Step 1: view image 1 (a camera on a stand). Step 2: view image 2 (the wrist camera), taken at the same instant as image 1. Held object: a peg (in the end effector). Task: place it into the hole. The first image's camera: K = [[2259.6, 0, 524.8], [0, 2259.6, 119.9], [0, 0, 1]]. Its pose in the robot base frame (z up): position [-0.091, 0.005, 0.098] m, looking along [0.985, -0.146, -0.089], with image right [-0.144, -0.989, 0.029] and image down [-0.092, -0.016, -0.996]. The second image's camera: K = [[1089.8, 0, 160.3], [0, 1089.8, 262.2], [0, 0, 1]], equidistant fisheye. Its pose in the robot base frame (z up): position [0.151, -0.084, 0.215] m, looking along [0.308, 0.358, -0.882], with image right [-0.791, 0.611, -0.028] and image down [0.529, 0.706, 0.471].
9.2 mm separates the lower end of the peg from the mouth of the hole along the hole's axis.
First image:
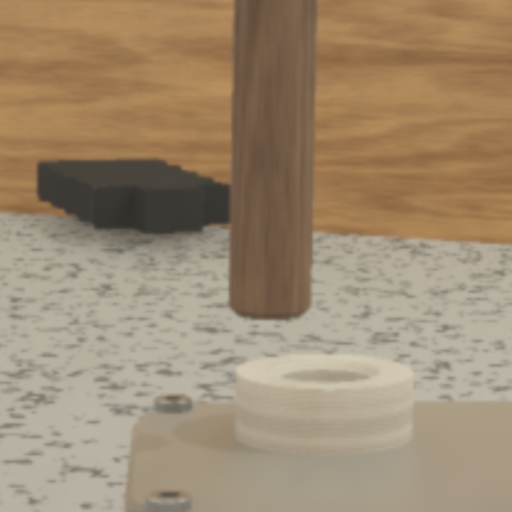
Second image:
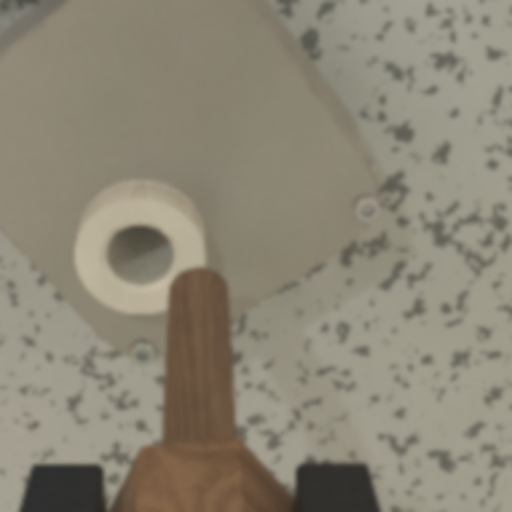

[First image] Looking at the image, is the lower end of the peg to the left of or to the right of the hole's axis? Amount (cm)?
0.77 cm left

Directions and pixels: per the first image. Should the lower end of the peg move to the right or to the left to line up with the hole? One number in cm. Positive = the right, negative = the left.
0.77

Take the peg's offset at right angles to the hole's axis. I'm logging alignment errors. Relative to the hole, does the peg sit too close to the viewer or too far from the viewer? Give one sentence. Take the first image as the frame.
It sits too close to the viewer.

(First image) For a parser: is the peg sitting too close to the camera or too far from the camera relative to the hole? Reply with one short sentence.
It is too close to the camera.
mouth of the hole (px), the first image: (325, 371)
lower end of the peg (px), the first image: (269, 314)
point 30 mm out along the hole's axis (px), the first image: (329, 154)
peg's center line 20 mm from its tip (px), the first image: (272, 165)
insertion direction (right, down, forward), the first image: [-0.03, 1.00, 0.09]
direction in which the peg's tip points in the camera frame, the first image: [-0.03, 1.00, 0.09]
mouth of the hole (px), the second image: (139, 258)
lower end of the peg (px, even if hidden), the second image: (199, 291)
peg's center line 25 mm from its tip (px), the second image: (199, 368)
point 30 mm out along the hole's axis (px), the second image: (131, 344)
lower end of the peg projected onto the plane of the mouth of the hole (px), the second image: (198, 266)
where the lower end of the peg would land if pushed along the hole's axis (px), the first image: (268, 382)

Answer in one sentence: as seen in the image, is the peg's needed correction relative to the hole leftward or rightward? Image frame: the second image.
Its needed correction is leftward.

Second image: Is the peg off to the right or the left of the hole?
It's off to the right.
